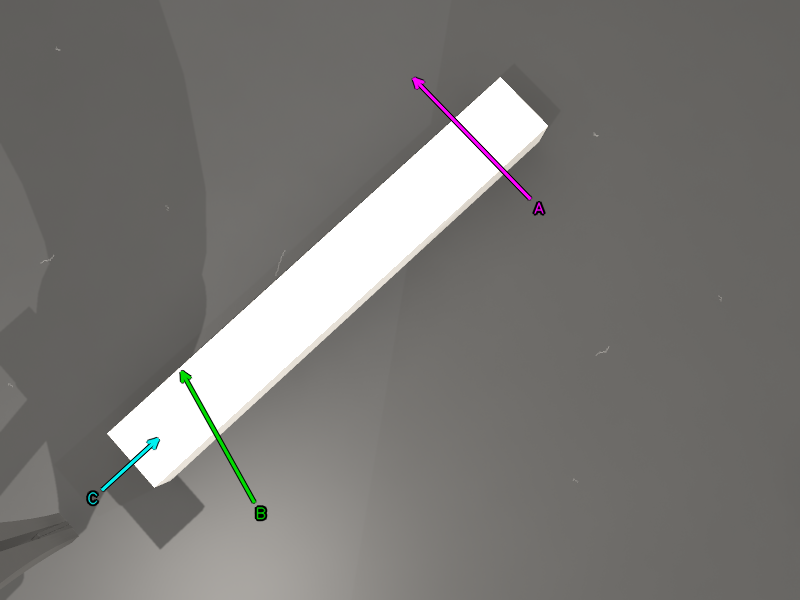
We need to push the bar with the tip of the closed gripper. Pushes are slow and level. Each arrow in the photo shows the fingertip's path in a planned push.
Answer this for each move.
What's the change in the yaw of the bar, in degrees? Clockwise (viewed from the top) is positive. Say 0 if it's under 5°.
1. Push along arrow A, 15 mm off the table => -25
